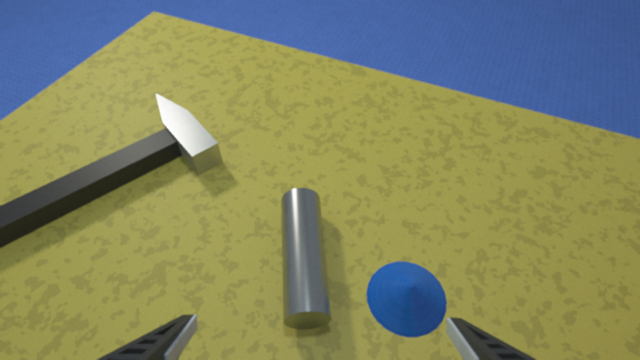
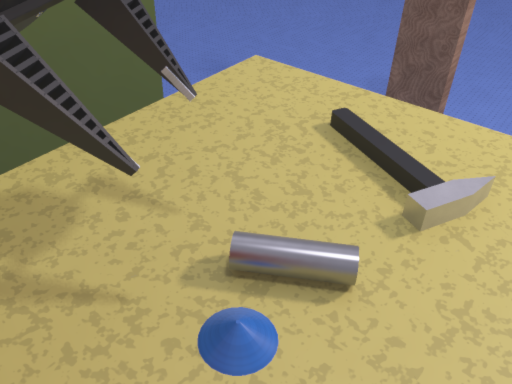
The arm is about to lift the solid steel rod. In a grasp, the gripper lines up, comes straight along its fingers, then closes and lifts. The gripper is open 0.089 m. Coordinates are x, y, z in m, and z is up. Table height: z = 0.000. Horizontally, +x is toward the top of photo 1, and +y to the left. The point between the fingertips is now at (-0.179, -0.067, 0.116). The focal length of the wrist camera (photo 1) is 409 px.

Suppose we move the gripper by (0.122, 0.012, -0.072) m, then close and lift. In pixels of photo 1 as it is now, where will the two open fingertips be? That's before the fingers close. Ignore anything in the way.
(238, 183) and (368, 185)

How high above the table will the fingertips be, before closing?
0.044 m

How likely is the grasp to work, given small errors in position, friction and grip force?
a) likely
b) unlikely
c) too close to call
b

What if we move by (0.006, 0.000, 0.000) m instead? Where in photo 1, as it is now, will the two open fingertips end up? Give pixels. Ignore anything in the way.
(200, 305) and (443, 308)

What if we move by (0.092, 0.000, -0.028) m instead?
(240, 175) and (401, 177)

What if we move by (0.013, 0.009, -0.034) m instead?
(201, 321) and (402, 323)

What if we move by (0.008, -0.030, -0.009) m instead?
(283, 308) and (513, 311)

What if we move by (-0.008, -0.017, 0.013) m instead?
(235, 331) and (512, 335)

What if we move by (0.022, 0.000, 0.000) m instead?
(208, 265) and (435, 268)

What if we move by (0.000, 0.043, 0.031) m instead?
(28, 282) and (326, 286)

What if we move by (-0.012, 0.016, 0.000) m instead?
(144, 355) and (406, 359)
